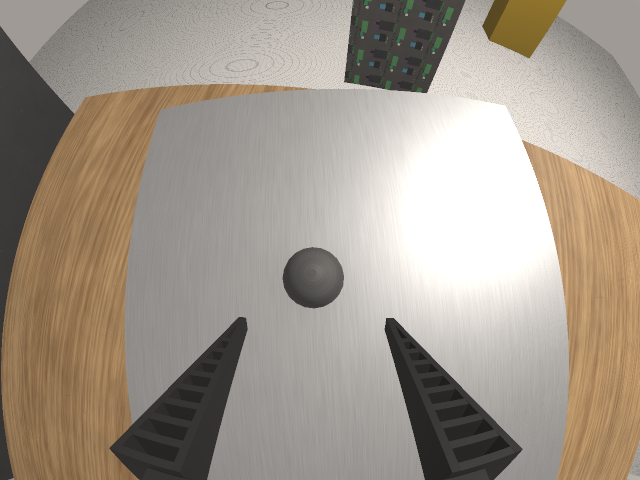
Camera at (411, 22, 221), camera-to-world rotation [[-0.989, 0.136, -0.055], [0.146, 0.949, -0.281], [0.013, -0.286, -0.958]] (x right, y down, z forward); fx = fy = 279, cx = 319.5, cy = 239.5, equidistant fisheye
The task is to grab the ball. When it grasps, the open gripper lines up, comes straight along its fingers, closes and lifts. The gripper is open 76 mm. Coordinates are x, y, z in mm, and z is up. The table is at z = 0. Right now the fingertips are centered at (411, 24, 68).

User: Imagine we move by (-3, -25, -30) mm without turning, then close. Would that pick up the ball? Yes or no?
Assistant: No

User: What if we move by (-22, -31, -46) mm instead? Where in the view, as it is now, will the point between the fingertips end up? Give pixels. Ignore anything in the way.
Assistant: (340, 276)

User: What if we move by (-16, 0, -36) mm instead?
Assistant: (340, 320)

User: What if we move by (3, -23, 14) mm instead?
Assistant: (304, 280)

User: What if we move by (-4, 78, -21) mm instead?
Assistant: (339, 439)

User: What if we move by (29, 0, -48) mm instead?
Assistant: (275, 329)

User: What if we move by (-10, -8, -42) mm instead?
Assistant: (328, 310)

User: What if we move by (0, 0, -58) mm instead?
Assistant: (316, 324)
